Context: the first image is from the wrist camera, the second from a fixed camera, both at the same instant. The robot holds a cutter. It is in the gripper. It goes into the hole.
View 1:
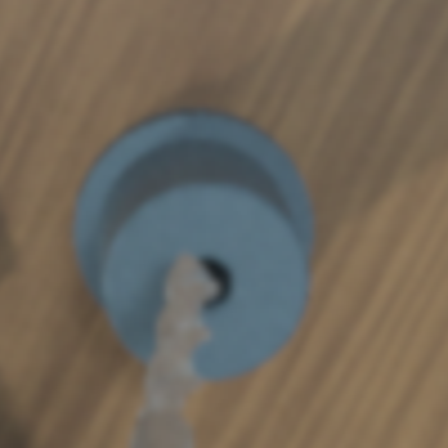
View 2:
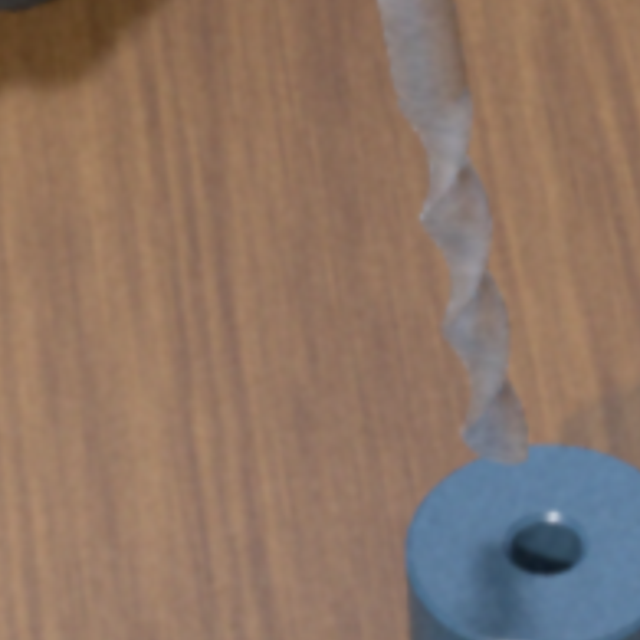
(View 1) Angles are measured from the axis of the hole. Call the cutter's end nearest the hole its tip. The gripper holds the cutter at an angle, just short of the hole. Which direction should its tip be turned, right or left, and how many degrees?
Left, 8 degrees
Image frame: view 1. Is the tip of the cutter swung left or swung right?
It's swung right.
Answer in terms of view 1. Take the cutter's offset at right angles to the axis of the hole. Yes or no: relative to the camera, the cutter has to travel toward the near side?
No
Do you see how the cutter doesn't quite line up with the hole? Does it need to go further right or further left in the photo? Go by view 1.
It needs to go further right.
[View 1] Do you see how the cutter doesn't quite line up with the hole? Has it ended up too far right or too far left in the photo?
It's ended up too far left.
